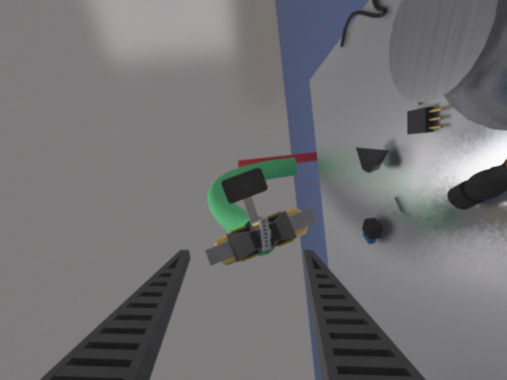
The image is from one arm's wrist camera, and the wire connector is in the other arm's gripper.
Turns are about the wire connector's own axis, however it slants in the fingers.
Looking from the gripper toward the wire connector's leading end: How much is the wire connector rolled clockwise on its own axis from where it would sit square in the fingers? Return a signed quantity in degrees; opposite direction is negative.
-15

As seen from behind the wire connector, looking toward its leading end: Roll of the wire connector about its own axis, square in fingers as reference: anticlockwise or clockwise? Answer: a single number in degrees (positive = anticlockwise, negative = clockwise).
15

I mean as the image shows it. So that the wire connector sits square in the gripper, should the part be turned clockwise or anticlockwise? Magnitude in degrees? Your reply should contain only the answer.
anticlockwise, 15 deg
